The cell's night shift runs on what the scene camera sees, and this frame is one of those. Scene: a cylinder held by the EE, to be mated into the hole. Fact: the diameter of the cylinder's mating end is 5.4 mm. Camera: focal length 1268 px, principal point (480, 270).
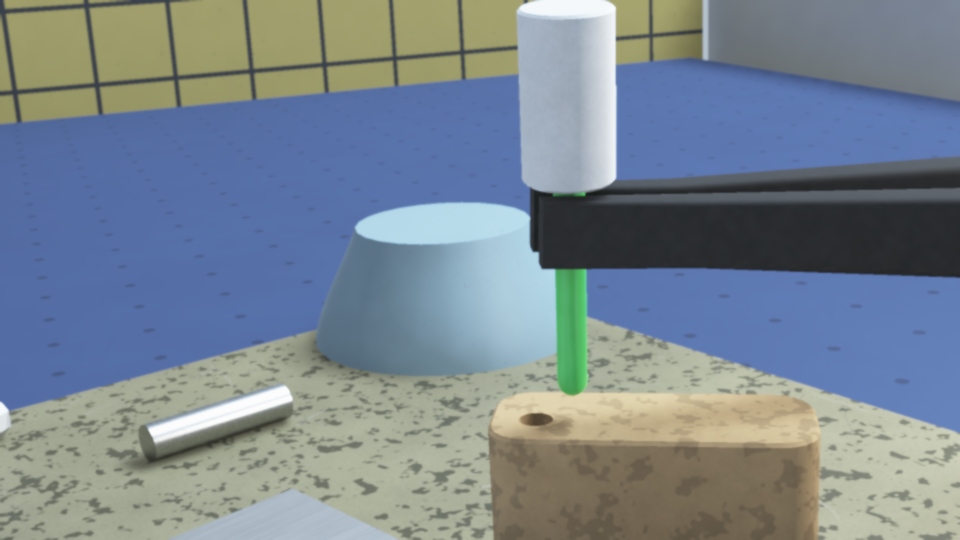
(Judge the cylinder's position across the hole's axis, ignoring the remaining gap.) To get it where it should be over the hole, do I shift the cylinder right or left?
left
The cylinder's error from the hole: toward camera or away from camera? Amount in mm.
Away from camera, 0.7 mm.
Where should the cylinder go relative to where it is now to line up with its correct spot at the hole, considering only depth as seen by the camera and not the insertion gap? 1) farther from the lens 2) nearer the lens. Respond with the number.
2
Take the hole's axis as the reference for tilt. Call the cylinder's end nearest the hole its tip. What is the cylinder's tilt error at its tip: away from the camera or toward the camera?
The tip is off by 6° away from the camera.
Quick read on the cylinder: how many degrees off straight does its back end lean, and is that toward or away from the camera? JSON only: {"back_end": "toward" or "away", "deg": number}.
{"back_end": "toward", "deg": 6}
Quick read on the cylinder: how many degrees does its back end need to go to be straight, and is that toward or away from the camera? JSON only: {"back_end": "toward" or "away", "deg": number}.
{"back_end": "away", "deg": 6}
